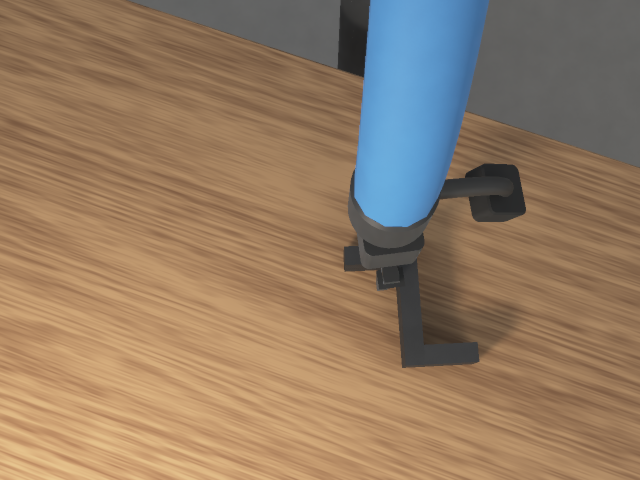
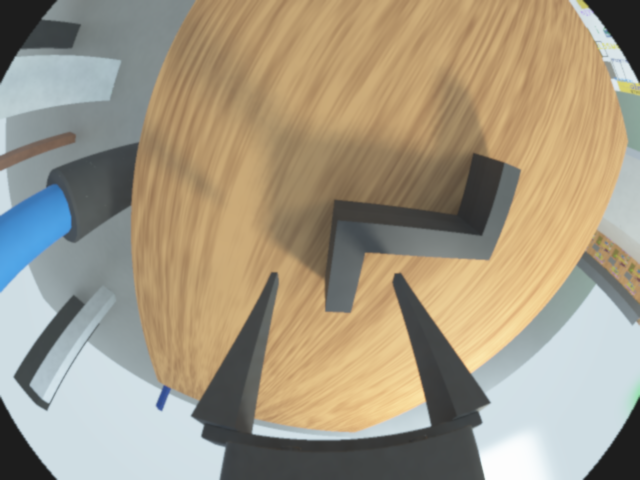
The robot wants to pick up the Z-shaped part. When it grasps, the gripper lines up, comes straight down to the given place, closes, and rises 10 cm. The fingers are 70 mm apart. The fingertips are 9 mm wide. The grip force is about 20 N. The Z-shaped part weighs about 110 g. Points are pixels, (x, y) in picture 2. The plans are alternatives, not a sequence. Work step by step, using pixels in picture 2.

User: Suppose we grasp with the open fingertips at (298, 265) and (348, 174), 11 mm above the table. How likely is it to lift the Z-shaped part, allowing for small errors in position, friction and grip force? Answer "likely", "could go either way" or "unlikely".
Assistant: Way in: clear.
The fingers overlap it by 23 mm from their tips.
They only catch its edge, so the first finger pushes it aside.
Answer: unlikely

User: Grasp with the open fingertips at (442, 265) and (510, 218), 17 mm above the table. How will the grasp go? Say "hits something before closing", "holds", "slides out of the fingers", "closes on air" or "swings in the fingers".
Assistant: Way in: clear.
The fingers overlap it by 17 mm from their tips.
They meet a corner or a slope.
That's too steep for friction to hold.
Answer: slides out of the fingers

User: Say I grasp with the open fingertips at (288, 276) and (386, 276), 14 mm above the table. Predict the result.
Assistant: Way in: clear.
The fingers overlap it by 20 mm from their tips.
Width at the pads: 18 mm
Once gripped, the pads press on it head-on.
Weight: about 110 g
Center of mass: (419, 230), 62 mm horizontally from the middle of where it's gripped
The pads can hold that.
Answer: It's held firmly, and lifts cleanly.

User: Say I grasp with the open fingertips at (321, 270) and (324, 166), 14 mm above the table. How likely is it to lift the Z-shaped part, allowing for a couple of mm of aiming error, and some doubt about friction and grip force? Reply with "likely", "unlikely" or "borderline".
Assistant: Way in: a finger hits the Z-shaped part at (328, 294).
Answer: unlikely

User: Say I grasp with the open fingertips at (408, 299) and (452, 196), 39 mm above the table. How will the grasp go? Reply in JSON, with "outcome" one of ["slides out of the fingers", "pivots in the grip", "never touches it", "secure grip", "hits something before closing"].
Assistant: Way in: clear.
Between the pads: nothing. They close 5 mm short of it.
Answer: {"outcome": "never touches it"}
